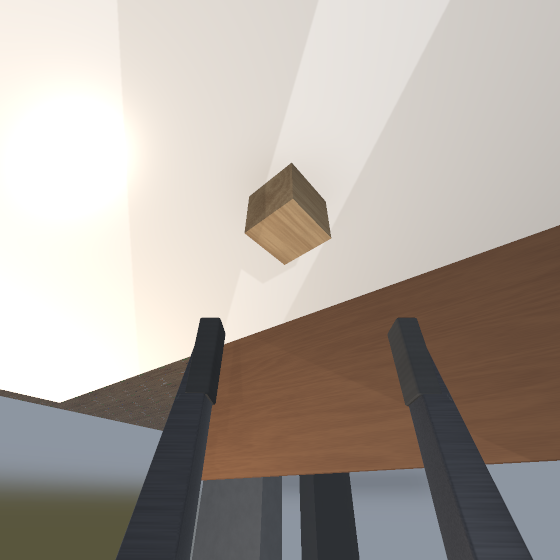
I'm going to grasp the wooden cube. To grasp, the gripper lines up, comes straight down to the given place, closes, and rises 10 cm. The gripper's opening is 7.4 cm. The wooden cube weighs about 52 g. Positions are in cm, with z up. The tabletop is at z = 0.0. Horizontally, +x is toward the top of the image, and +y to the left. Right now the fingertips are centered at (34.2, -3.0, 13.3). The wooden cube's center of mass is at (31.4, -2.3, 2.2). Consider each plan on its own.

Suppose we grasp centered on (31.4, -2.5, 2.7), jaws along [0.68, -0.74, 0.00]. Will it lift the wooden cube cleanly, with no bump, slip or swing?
Yes.

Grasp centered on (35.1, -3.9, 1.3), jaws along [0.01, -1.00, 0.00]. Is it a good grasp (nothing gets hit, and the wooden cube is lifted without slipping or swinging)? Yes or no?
No
